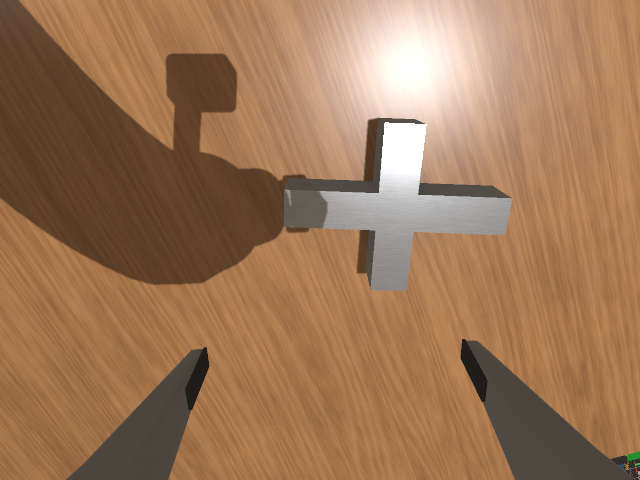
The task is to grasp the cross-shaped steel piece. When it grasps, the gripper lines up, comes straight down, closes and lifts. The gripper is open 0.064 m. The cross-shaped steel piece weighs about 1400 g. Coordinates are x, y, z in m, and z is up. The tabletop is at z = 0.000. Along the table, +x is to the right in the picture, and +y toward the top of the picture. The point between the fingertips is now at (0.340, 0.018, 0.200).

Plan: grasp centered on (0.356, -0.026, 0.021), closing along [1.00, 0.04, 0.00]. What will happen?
A finger hits the cross-shaped steel piece on the way in.
